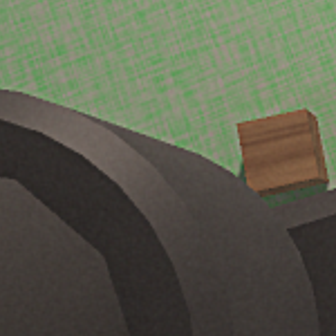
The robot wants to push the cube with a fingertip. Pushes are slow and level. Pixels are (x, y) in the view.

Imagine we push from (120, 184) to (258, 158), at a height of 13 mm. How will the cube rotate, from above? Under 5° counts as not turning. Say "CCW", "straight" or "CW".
straight
